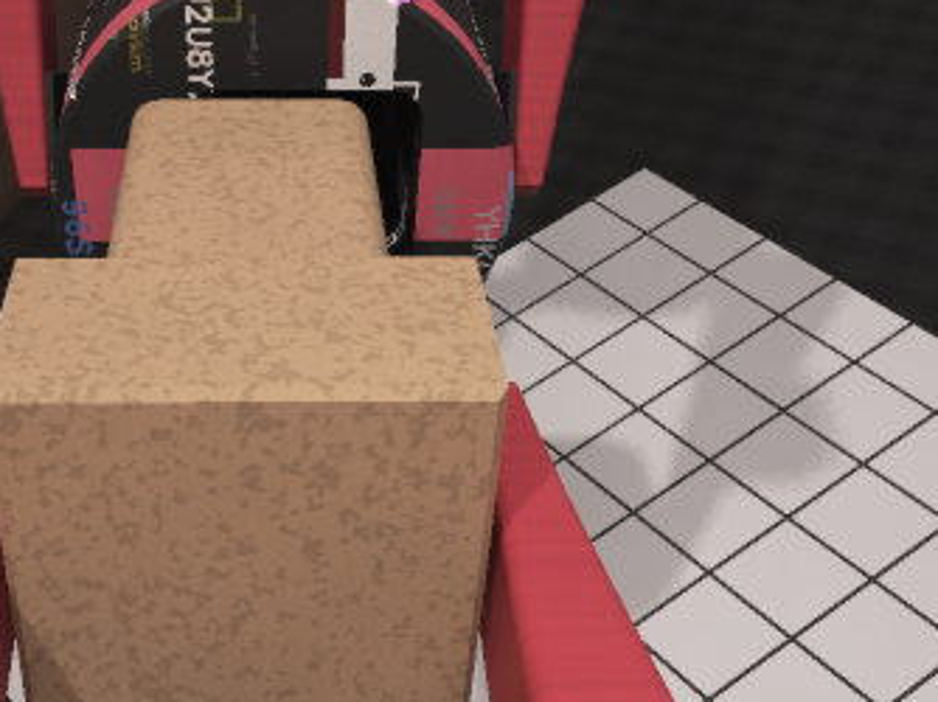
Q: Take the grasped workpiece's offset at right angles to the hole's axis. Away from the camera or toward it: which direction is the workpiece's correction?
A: Away from the camera.
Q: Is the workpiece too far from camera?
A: No
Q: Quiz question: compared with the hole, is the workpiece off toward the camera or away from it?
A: Toward it
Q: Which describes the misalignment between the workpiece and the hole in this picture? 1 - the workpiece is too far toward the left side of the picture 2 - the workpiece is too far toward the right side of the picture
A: 1
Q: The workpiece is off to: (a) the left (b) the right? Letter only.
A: a
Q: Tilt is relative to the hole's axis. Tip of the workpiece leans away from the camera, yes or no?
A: Yes
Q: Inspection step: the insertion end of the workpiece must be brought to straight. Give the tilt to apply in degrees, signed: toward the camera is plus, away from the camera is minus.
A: 3°
